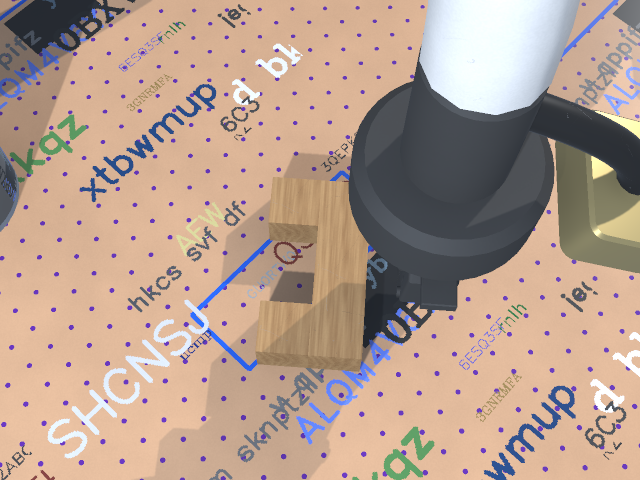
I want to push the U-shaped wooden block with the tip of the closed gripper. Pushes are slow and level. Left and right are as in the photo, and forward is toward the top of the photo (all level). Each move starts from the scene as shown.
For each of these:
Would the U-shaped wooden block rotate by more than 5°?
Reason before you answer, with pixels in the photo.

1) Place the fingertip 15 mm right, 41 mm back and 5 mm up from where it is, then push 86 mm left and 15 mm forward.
Center of mass: (322, 273)
Path: (448, 359) to (271, 329)
Looking along the push, its line passes 35 mm left of the center of mass.
Pushing on the left turns it clockwise.
Answer: Yes

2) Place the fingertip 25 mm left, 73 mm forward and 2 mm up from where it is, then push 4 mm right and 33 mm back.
Center of mass: (322, 273)
Path: (361, 152) to (370, 208)
Looking along the push, its line passes 29 mm left of the center of mass.
Pushing on the left turns it clockwise.
Answer: Yes

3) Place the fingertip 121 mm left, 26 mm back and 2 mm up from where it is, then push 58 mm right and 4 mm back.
Center of mass: (322, 273)
Path: (170, 329) to (288, 337)
Looking along the push, its line passes 35 mm right of the center of mass.
Pushing on the right turns it counterclockwise.
Answer: Yes
